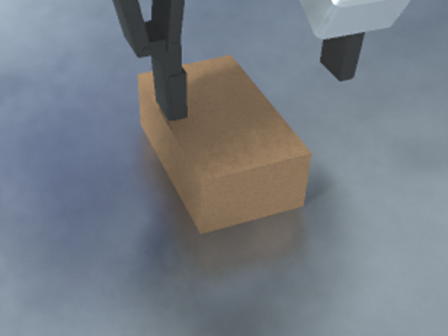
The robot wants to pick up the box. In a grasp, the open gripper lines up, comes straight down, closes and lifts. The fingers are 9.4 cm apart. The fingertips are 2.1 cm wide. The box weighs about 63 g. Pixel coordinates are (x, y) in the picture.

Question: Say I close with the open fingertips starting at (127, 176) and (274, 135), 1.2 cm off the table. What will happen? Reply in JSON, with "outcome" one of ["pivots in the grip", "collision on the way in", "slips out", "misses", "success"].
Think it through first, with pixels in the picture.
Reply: Way in: clear.
The fingers overlap it by 2.6 cm from their tips.
Width at the pads: 6.2 cm
Once gripped, the pads press on it head-on.
Weight: about 63 g
Center of mass: (216, 137), 0.5 cm horizontally from the middle of where it's gripped
The pads can hold that.
Answer: {"outcome": "success"}
